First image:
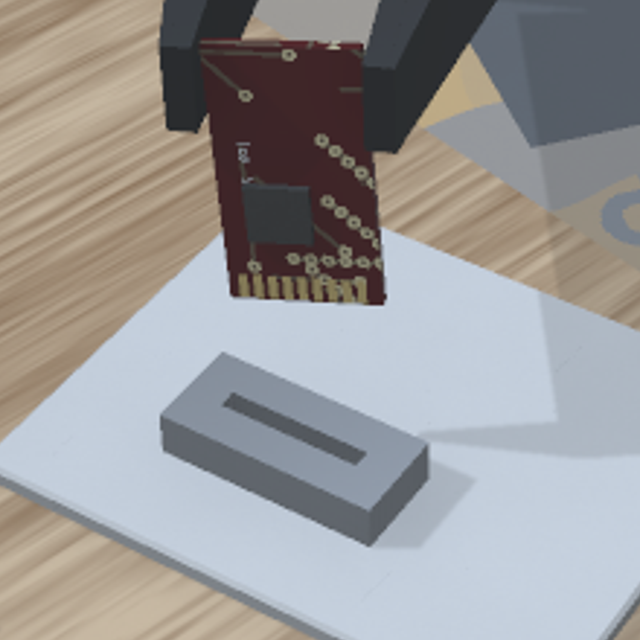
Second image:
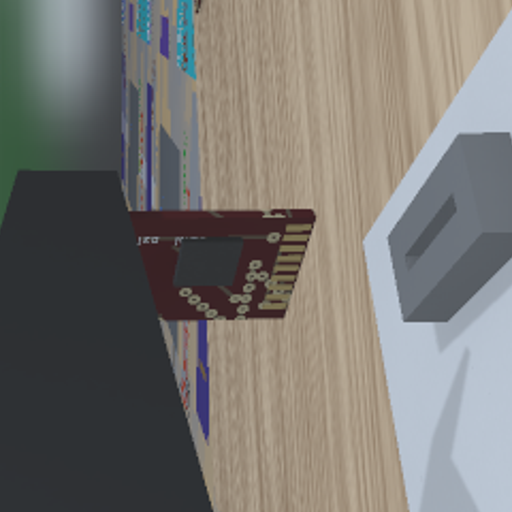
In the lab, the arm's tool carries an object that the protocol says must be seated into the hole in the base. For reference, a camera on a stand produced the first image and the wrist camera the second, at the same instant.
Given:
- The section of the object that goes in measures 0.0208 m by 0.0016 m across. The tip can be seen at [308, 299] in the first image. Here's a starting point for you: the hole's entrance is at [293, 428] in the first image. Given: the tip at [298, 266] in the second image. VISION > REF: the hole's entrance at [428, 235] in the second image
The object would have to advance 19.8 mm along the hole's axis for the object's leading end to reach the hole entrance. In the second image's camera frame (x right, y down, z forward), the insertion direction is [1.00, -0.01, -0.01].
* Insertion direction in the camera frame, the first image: [0.01, 0.78, 0.62]
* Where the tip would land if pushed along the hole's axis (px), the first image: [312, 407]
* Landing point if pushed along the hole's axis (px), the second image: [435, 265]
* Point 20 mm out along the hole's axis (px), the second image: [293, 235]
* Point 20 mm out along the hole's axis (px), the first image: [288, 319]

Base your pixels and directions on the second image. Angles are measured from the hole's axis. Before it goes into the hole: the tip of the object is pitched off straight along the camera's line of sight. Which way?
Away from the lens

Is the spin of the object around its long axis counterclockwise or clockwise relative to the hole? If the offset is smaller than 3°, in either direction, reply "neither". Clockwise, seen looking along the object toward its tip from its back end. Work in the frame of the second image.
Counterclockwise

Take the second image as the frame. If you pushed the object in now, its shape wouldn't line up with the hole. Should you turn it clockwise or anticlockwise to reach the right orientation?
Turn it clockwise.
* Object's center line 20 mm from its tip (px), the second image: [163, 268]

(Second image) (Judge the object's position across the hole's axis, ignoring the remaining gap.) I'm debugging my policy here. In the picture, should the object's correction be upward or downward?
Upward
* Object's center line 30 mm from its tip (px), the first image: [287, 106]

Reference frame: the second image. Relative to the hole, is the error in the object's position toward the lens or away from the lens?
Toward the lens

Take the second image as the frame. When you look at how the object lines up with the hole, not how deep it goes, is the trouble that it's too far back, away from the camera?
No
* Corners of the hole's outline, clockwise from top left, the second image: [452, 192], [456, 210], [407, 272], [404, 255]

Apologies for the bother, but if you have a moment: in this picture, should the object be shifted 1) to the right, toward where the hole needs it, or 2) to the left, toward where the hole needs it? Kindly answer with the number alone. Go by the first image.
2

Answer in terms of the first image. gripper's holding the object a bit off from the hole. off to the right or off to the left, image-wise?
to the right

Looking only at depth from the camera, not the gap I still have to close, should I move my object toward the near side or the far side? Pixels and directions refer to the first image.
Toward the near side.

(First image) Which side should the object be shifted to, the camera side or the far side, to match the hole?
The camera side, 4 mm.
